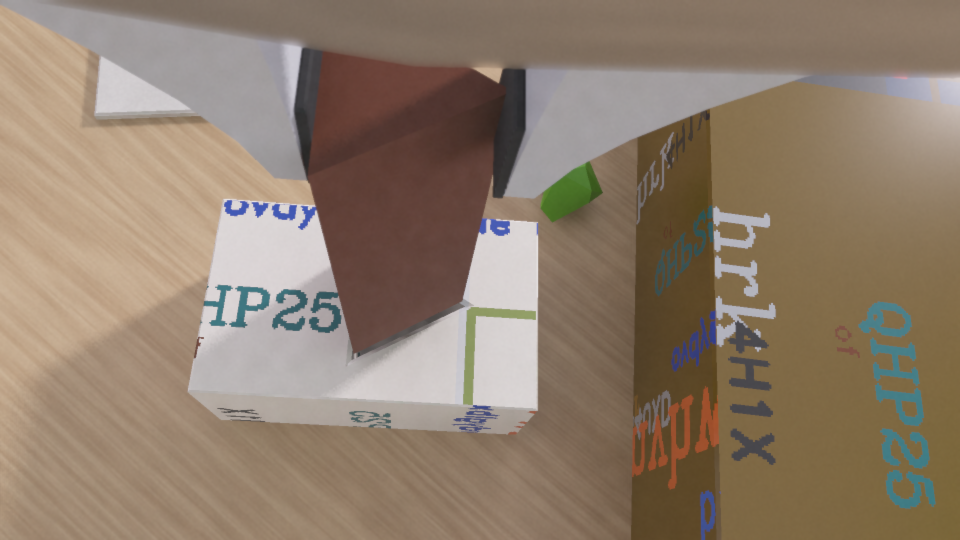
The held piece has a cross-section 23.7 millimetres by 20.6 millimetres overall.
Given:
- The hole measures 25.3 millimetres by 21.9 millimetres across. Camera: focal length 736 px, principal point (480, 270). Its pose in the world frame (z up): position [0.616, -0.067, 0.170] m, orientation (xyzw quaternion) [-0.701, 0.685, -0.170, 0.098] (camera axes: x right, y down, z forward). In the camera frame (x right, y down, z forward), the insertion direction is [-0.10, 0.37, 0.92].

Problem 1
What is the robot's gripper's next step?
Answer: It's lined up and straight, so push it straight in.

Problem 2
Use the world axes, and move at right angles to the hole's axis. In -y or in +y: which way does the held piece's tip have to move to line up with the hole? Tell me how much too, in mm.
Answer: 0.0 mm

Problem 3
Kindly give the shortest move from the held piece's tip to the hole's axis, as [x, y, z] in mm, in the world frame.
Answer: [0.2, 0.0, 0.0]

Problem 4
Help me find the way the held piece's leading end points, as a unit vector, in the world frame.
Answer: [0.02, -0.01, -1.00]
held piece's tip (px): (393, 297)
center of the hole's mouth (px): (393, 300)
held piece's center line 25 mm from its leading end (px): (391, 250)
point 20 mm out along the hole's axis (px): (393, 262)
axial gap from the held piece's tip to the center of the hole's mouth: 2.3 mm
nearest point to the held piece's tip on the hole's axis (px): (393, 296)
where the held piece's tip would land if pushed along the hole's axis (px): (393, 301)
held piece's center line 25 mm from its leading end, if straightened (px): (393, 247)
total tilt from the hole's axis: 1°
